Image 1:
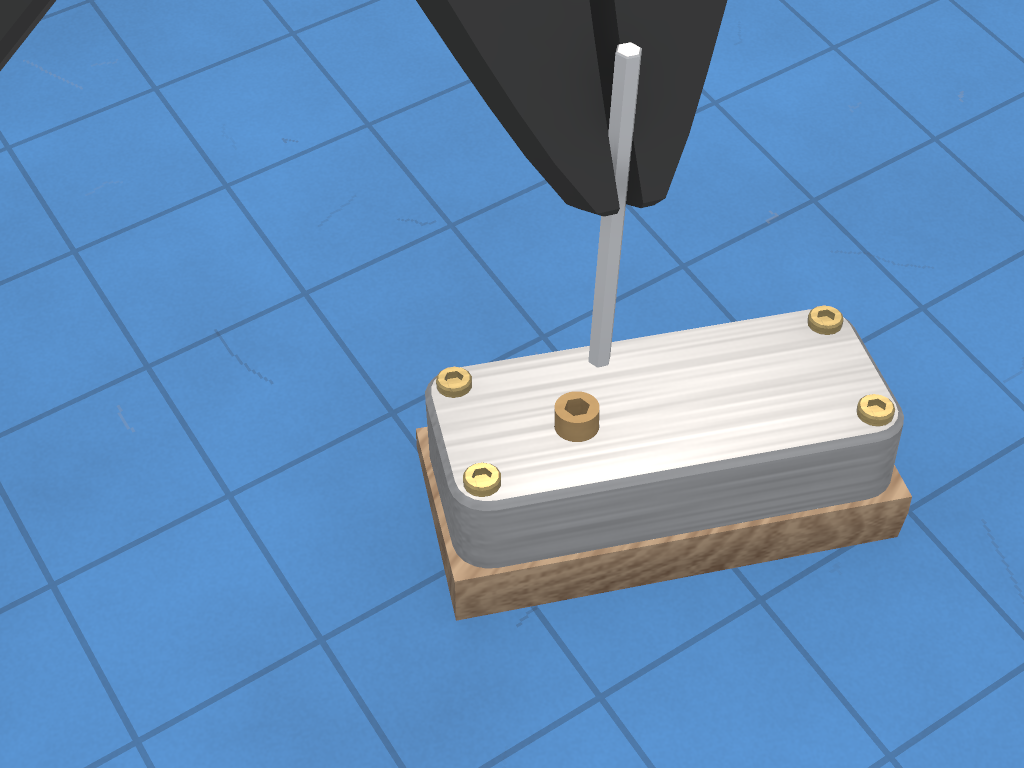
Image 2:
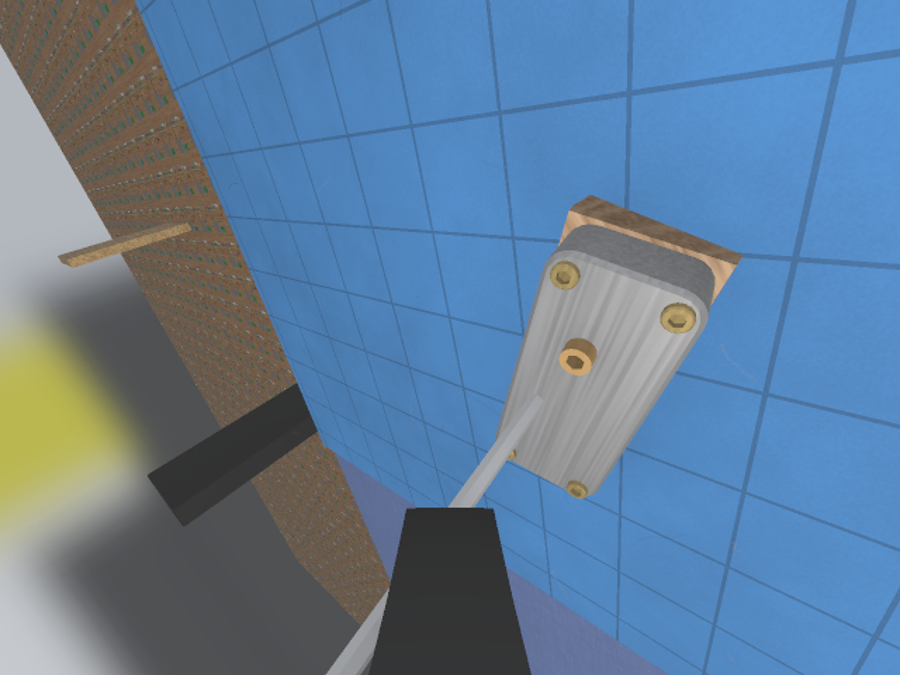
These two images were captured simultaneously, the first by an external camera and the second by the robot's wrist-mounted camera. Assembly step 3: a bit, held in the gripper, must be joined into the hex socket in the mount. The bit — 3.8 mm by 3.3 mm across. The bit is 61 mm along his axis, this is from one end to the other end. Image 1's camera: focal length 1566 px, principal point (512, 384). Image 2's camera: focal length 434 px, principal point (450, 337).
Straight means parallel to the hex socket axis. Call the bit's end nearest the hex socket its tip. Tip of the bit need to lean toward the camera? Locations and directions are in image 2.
No

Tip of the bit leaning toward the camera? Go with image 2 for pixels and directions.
Yes

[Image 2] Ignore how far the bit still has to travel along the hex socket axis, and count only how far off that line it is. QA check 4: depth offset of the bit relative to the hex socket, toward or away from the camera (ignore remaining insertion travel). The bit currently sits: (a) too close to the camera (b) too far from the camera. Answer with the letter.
b

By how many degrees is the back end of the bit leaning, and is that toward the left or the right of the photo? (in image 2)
4°, toward the left.

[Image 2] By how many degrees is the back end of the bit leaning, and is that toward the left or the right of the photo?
4°, toward the left.

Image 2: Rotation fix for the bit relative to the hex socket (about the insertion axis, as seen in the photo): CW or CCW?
CW
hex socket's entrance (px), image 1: (577, 406)
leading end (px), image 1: (599, 360)
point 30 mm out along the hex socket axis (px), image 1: (579, 270)
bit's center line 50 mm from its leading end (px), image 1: (622, 113)
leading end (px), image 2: (537, 399)
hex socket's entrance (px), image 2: (574, 362)
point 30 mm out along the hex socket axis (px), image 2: (525, 456)
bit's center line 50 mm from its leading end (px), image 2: (387, 611)
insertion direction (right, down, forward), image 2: [0.50, -0.55, 0.67]
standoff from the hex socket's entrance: 14 mm
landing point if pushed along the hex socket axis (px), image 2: (557, 363)
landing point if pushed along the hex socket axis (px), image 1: (597, 418)

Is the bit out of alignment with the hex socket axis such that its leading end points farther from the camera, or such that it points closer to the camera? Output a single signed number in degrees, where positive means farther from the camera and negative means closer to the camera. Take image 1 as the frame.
4
